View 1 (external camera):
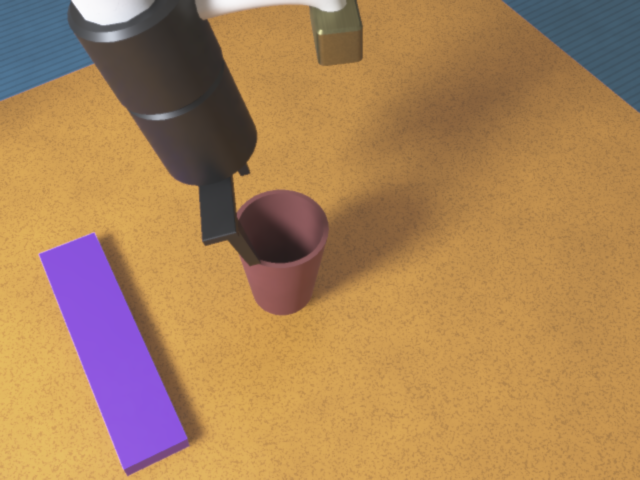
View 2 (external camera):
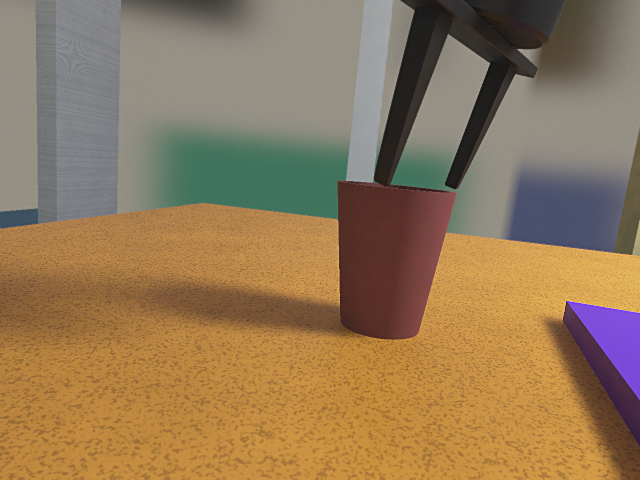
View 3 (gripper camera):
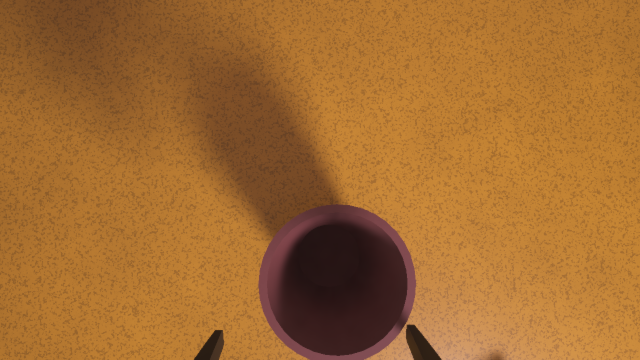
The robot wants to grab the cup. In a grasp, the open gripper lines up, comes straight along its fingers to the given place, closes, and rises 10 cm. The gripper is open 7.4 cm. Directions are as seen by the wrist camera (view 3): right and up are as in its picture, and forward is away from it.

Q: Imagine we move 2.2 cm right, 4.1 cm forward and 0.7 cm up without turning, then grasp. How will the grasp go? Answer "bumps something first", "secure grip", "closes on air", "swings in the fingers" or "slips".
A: bumps something first

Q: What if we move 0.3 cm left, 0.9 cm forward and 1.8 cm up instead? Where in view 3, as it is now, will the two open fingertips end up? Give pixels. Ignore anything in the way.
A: [221, 286] and [394, 281]

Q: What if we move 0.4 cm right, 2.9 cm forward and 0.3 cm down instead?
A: [248, 315] and [400, 311]
